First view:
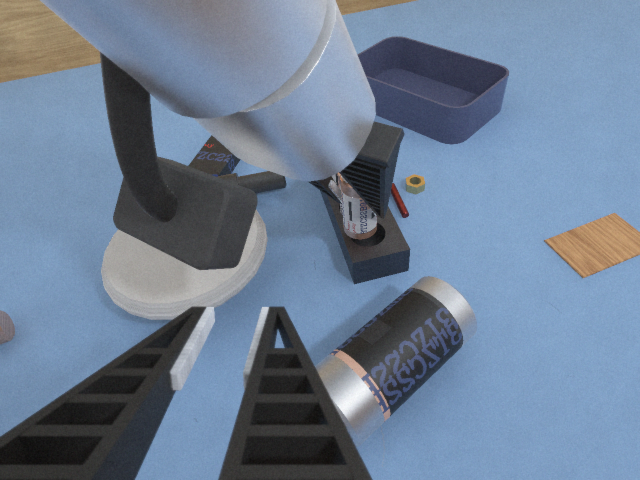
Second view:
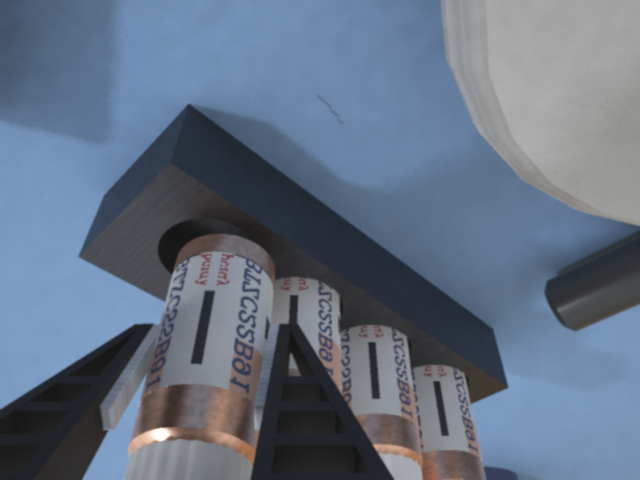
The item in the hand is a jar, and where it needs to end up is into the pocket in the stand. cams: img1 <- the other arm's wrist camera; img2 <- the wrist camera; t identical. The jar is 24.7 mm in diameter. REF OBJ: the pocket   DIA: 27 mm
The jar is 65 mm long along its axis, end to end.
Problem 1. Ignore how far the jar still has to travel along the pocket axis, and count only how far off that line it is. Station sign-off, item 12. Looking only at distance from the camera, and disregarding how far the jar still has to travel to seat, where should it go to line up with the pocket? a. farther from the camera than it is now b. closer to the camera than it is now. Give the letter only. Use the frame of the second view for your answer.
a

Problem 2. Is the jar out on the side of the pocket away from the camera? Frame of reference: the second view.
No

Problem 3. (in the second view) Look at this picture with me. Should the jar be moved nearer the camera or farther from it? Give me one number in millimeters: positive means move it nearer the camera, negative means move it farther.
-2.6 mm

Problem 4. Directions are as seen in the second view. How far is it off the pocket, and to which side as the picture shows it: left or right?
4.6 mm to the right
